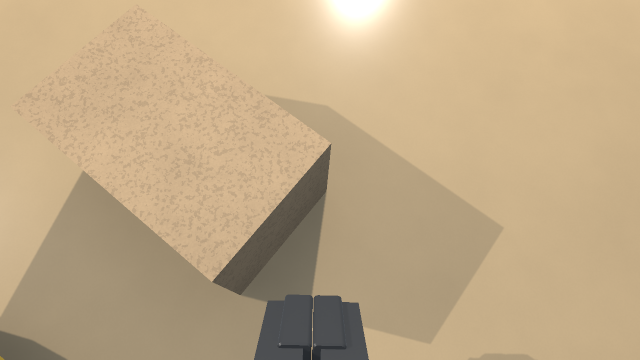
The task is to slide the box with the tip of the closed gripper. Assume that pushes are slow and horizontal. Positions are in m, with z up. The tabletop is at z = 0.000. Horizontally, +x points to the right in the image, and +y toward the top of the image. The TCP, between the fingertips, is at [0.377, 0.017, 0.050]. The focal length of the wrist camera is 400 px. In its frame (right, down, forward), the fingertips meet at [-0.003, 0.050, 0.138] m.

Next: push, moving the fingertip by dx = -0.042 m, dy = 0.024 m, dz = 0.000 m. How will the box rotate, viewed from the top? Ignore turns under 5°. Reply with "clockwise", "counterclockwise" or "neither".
clockwise
